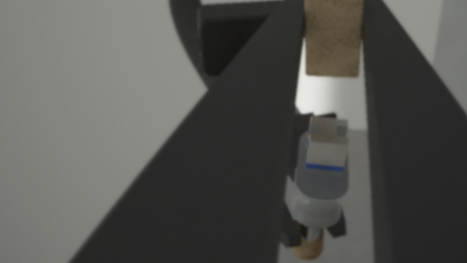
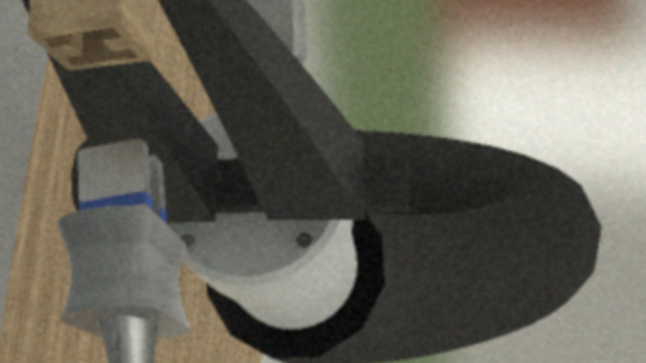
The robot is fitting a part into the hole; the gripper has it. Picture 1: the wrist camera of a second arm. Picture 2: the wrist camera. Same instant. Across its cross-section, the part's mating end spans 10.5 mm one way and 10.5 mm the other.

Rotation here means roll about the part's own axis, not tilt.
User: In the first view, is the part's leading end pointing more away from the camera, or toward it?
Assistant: Toward
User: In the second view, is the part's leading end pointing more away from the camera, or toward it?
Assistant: Away
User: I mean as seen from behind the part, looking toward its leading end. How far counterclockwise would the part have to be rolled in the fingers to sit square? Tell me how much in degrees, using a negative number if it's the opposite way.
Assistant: -19
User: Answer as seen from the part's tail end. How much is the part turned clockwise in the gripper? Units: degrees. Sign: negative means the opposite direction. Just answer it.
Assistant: -19
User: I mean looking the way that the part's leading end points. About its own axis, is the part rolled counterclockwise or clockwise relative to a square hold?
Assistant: Counterclockwise
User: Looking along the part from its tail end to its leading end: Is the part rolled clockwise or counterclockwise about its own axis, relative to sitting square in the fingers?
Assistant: Counterclockwise
